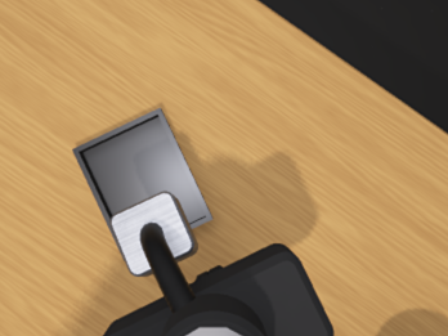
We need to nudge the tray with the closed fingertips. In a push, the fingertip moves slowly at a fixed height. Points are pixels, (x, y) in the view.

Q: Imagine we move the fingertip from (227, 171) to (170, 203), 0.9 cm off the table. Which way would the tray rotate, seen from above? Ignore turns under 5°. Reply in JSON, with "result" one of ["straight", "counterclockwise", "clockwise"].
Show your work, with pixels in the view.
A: In the view, it goes mostly left.
The center of mass is at (144, 183).
The push's line passes below the center of mass.
Pushing left, below the center of mass, turns it clockwise.
Answer: {"result": "clockwise"}
